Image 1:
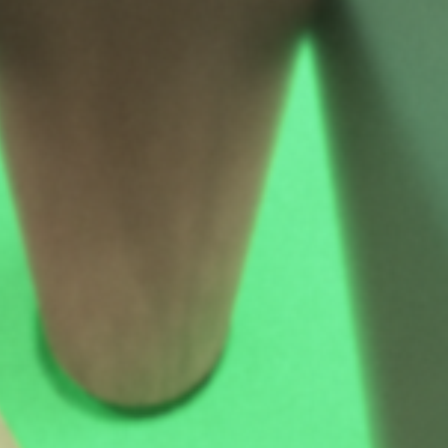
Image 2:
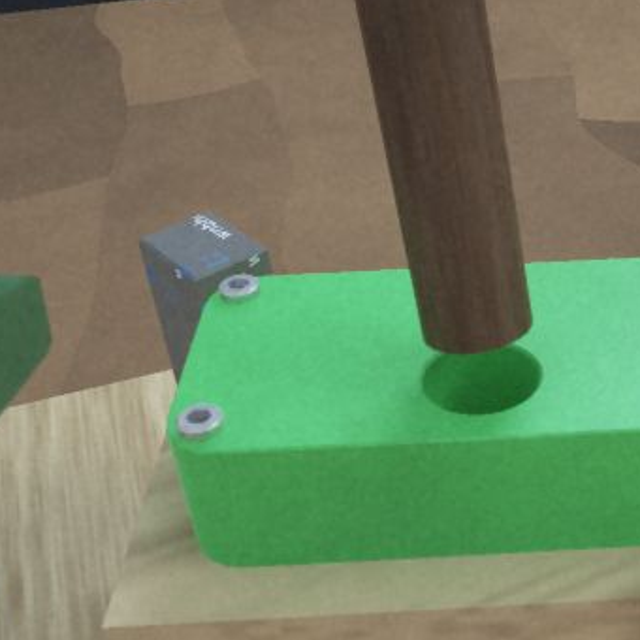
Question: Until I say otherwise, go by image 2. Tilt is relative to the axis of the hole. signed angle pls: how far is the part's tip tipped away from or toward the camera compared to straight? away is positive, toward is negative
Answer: -9.2°
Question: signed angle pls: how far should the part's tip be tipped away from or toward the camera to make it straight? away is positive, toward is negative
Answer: +9.2°
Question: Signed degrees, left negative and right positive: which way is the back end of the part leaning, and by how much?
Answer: -5.3°
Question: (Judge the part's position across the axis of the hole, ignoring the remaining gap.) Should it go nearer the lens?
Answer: Yes
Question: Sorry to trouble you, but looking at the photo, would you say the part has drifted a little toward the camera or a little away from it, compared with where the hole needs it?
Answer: away
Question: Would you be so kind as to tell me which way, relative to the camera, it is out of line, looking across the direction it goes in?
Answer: Away from the camera
